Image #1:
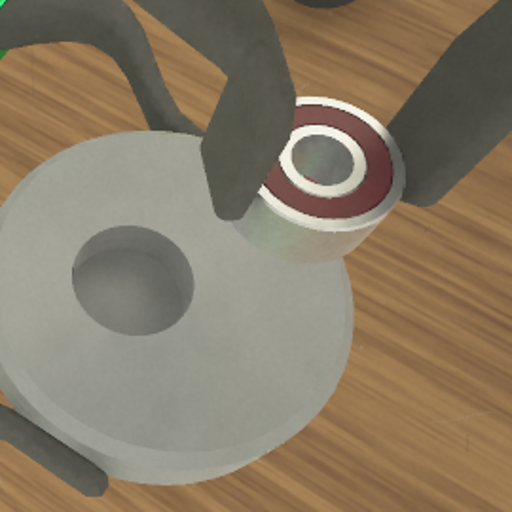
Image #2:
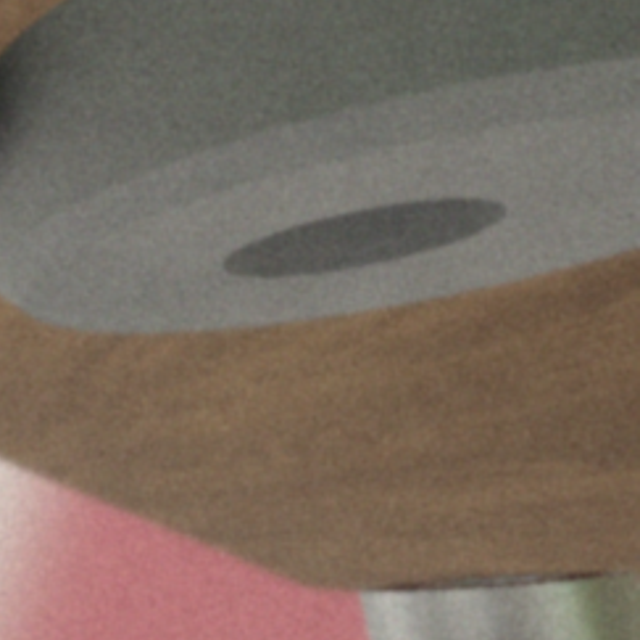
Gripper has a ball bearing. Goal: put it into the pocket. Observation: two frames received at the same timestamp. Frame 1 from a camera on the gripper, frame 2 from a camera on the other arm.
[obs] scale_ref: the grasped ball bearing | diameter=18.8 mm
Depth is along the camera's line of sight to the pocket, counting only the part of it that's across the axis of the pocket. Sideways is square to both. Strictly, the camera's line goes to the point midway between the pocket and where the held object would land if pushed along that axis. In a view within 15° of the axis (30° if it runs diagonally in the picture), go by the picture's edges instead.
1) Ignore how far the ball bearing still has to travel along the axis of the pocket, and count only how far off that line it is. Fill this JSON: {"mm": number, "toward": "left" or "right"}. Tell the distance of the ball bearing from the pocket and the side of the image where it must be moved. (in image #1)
{"mm": 13.9, "toward": "left"}
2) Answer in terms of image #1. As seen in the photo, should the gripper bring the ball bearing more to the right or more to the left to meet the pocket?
It should bring it more to the left.
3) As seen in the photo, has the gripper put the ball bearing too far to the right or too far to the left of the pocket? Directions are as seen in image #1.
It has put it too far to the right.
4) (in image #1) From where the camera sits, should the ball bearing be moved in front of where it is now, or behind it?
in front
